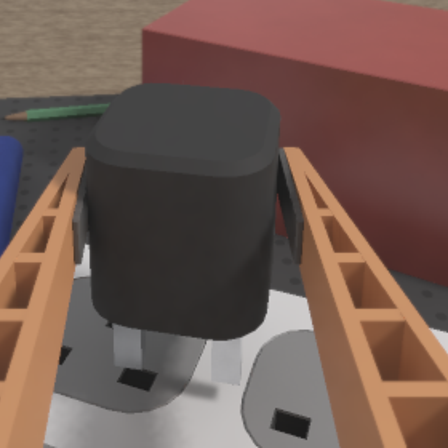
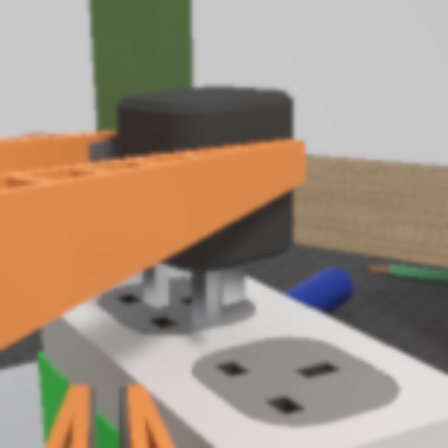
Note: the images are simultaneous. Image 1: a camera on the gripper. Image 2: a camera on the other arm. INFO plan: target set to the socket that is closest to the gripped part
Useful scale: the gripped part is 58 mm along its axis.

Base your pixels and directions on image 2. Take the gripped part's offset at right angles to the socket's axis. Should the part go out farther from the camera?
Yes

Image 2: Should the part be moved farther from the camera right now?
Yes

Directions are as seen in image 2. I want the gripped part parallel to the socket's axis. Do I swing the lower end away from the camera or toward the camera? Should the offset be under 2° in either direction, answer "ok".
ok

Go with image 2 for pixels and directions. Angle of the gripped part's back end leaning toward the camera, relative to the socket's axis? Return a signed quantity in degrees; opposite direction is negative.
-1

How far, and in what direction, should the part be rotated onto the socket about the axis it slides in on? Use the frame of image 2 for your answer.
8 degrees clockwise
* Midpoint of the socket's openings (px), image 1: (111, 336)
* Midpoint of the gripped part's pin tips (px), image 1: (185, 340)
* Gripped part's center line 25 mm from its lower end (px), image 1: (186, 250)
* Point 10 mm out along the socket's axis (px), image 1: (110, 303)
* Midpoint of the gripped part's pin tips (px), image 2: (208, 307)
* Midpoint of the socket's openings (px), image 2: (174, 304)
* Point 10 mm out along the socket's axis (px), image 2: (173, 271)
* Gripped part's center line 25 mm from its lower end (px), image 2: (206, 218)
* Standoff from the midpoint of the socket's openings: 5.0 mm
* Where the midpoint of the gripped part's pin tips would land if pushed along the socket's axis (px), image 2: (208, 324)
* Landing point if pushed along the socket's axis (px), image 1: (185, 356)

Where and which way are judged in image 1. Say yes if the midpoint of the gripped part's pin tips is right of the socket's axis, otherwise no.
Yes

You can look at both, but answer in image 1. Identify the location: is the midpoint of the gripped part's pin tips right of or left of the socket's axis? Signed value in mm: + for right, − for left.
+18.0

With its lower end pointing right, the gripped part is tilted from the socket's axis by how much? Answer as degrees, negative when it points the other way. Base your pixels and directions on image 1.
+1
